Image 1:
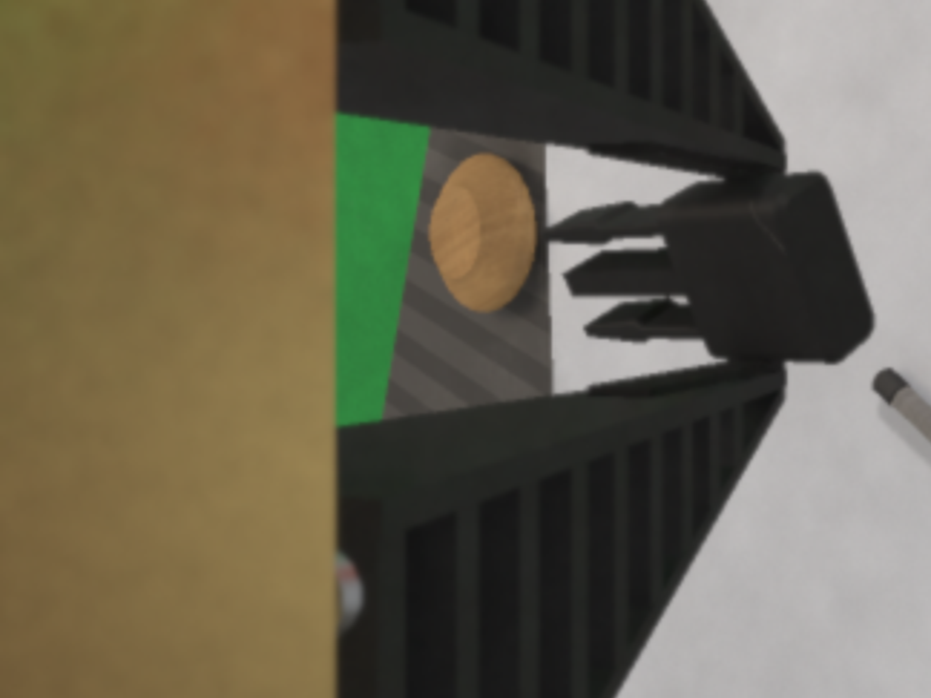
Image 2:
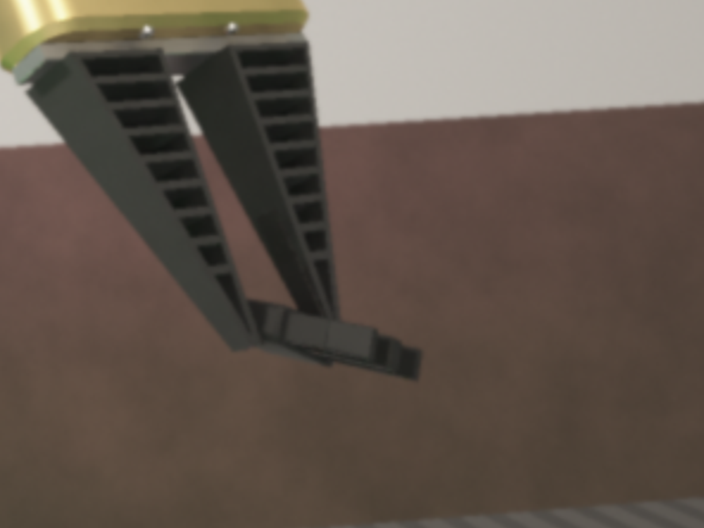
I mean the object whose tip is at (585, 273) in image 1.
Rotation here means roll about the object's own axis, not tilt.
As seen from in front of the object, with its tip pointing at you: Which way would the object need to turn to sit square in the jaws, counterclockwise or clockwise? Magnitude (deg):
counterclockwise, 26 degrees

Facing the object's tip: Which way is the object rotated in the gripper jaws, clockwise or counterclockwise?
clockwise

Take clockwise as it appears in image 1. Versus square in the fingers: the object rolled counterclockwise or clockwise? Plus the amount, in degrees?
counterclockwise, 26 degrees

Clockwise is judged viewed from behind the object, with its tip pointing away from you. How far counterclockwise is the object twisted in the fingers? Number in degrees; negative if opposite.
26
